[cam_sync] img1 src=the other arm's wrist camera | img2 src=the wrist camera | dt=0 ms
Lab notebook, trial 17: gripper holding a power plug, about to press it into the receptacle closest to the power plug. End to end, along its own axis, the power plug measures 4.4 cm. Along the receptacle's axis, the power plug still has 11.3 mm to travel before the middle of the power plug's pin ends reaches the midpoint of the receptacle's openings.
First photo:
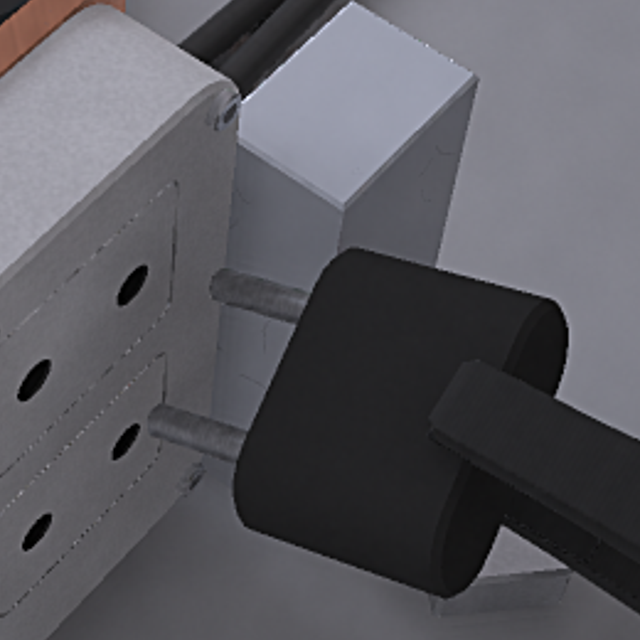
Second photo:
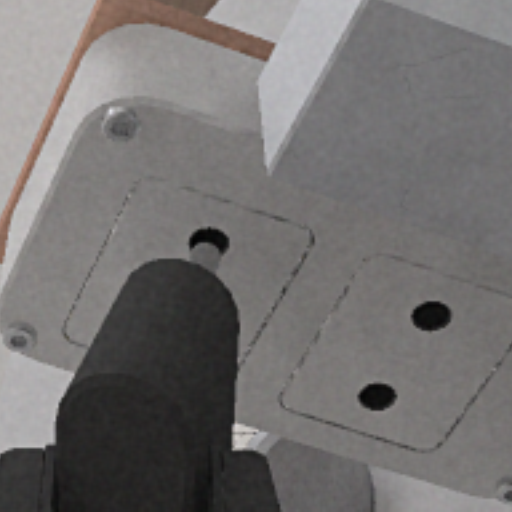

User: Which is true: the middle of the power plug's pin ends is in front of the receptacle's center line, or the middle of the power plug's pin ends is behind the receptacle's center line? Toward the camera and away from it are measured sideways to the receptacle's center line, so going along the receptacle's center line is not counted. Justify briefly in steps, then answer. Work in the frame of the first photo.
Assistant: The first photo: leading end at [185, 350], receptacle at [84, 332]
The second photo: leading end at [203, 314], receptacle at [185, 286]
Let g be the gap along the axis, d the offset away from the first photo's camera, and s the offset downward in the first photo
s ≈ -5.4 mm
In the first photo it looks 11.7 mm out along the axis: 0.93 g + 0.36 d = 11.7
In the second photo it looks 2.6 mm across the axis (right is positive): 1.0 d + 0.1 s = 2.6
Solving: g = 11.4 mm, d = 3.1 mm
Answer: Behind

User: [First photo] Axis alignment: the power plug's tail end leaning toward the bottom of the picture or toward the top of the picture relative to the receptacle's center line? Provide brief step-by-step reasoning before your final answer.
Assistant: Leading end at [185, 350]
30 mm back along its center line: [397, 416]
If it were straight, that would be at [382, 485]
The difference has a component of 64.7 px toward the top of the picture
At about 8.46 px/mm, that's 64.7 / 8.46 = 7.6 mm
Its tail end leans asin(7.6 / 30) = 15° that way, so its leading end points toward the bottom of the picture
Answer: Up

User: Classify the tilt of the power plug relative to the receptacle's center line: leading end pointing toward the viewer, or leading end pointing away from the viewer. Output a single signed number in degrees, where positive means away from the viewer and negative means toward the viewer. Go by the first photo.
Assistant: 13

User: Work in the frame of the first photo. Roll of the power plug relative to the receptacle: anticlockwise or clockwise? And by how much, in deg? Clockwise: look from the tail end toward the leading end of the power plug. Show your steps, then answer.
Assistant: Across its leading end, its midline runs from [147, 433] to [223, 269]
Matched to the receptacle, that would run from [136, 415] to [233, 288]
So it's rolled about 21° anticlockwise
Answer: 21° anticlockwise

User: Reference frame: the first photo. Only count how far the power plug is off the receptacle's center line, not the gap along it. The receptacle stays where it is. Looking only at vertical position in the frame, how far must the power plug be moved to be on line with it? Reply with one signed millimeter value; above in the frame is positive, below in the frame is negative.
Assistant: -5.4 mm

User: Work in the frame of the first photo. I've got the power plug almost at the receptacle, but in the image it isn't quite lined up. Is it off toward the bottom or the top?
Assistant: top
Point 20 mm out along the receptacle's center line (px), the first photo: [209, 420]
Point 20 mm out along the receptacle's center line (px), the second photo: [186, 391]
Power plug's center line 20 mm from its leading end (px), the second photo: [170, 396]
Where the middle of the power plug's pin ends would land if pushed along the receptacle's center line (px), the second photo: [202, 259]
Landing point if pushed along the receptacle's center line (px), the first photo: [116, 302]

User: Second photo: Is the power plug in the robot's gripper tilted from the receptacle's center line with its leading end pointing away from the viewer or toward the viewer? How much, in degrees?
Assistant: 14° away

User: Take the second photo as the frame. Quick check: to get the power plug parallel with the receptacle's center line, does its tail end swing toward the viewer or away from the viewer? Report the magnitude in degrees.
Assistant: 14° away
